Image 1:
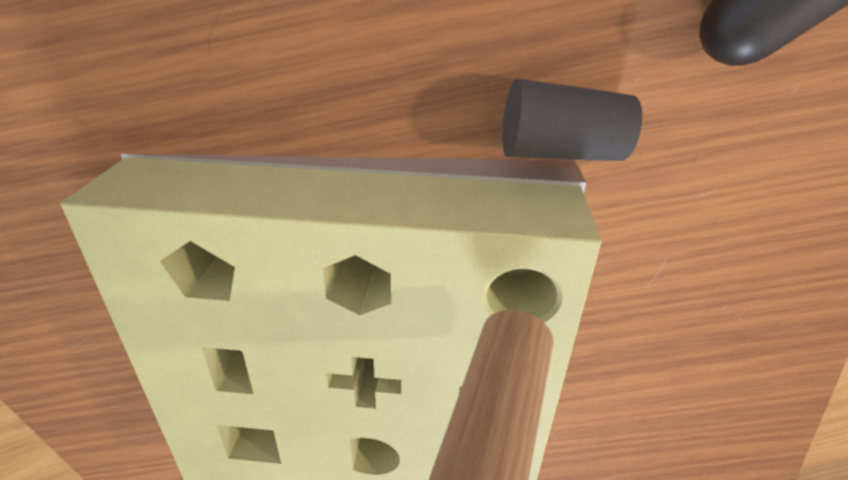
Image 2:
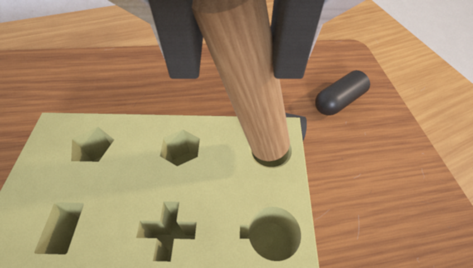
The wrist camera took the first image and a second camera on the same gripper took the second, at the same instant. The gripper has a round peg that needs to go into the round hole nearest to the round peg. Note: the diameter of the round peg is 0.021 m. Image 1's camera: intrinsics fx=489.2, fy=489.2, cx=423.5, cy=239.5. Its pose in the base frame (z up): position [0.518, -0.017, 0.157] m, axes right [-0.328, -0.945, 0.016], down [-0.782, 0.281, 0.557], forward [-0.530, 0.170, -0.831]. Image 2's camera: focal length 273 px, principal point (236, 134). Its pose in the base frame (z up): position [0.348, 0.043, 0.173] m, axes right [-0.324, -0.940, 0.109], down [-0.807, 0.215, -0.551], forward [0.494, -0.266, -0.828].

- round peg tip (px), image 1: (517, 337)
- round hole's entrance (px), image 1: (521, 299)
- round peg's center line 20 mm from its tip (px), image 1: (503, 389)
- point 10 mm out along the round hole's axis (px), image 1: (524, 321)
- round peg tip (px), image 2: (269, 143)
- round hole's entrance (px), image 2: (270, 149)
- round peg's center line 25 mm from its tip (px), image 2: (261, 115)
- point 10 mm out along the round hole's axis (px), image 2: (272, 139)
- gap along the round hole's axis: 13 mm
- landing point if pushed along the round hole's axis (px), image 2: (267, 154)
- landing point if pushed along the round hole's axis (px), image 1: (514, 308)
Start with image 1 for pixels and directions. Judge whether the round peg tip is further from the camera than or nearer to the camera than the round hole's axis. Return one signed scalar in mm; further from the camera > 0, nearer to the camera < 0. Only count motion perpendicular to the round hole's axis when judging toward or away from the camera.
+3
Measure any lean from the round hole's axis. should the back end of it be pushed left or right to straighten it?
right
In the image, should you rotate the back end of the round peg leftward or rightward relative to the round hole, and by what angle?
Rightward, 14°
